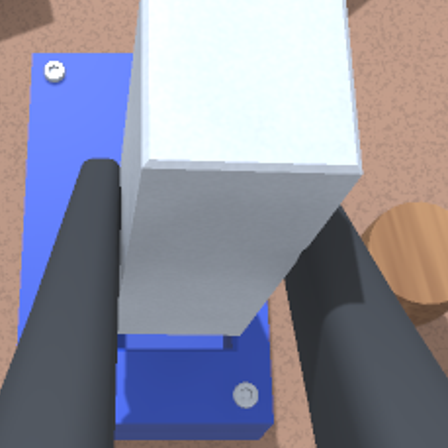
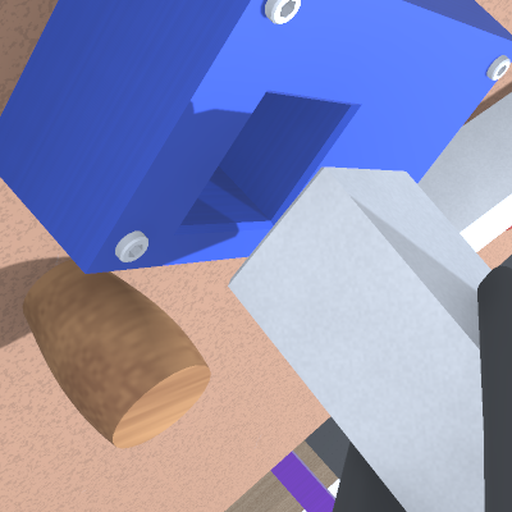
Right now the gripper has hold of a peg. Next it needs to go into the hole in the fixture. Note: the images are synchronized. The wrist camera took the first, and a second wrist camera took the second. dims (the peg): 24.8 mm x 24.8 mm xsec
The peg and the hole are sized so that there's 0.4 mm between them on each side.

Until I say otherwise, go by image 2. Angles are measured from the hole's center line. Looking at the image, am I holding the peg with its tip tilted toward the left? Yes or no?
No

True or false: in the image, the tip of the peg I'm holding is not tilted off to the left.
True

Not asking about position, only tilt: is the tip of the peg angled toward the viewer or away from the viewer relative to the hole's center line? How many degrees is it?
toward, 0.7 degrees
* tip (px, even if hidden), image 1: (175, 274)
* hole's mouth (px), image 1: (170, 287)
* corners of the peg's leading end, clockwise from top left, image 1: (118, 218), (231, 220), (235, 332), (117, 330)
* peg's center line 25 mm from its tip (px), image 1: (190, 232)
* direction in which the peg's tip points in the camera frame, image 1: [-0.07, 0.36, 0.93]
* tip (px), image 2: (317, 223)
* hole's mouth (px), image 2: (271, 167)
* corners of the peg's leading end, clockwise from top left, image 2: (321, 167), (398, 171), (313, 269), (230, 278)
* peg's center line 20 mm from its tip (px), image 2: (396, 318)
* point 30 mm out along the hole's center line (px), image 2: (396, 297)
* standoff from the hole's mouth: 13 mm
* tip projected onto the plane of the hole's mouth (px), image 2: (265, 170)
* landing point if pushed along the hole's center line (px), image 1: (173, 292)

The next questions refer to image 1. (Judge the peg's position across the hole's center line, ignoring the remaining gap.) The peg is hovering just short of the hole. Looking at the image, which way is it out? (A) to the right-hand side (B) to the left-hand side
A
